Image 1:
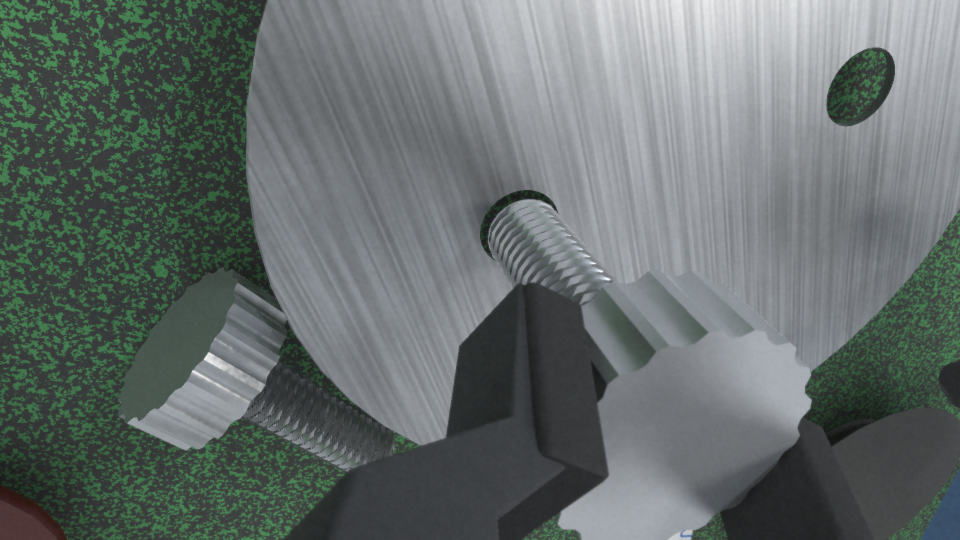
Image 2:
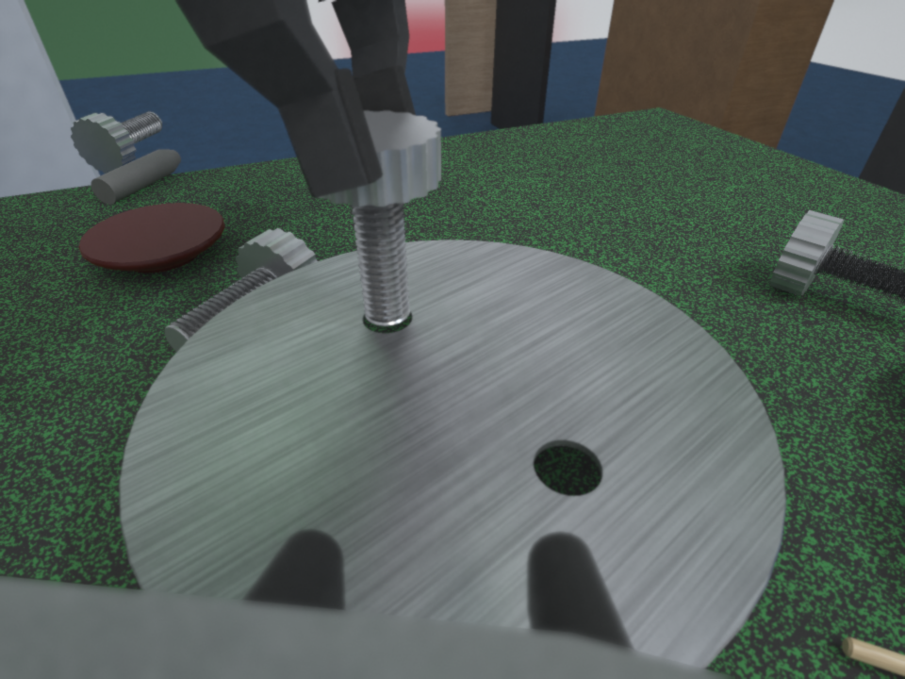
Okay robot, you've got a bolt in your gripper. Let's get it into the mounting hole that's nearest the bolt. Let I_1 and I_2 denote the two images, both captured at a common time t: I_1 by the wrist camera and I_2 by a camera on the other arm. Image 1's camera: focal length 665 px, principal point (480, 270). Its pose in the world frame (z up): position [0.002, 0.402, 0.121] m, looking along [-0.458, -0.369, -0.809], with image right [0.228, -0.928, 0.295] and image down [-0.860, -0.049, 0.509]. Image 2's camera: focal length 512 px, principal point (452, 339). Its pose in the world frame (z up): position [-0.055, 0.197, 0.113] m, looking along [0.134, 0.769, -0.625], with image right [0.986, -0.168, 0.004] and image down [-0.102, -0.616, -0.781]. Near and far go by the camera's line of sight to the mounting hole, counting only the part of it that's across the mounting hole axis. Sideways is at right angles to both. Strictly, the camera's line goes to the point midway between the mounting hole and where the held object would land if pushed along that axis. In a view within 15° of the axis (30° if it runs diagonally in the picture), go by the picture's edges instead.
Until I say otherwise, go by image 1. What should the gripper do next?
It's lined up and straight, so slide it straight in.
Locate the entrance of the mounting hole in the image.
(520, 228)
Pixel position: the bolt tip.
(522, 232)
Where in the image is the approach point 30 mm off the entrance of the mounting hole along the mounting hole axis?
(580, 308)
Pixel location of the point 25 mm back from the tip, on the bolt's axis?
(571, 297)
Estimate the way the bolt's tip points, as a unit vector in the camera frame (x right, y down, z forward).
[-0.29, -0.51, 0.81]
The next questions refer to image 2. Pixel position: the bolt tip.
(387, 313)
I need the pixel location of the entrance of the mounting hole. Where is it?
(387, 317)
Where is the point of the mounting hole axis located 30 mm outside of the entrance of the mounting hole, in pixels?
(380, 240)
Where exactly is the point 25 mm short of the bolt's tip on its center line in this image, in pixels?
(381, 249)
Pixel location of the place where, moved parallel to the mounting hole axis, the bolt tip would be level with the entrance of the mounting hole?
(387, 317)
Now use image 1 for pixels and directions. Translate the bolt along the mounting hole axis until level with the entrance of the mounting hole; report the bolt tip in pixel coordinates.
(519, 228)
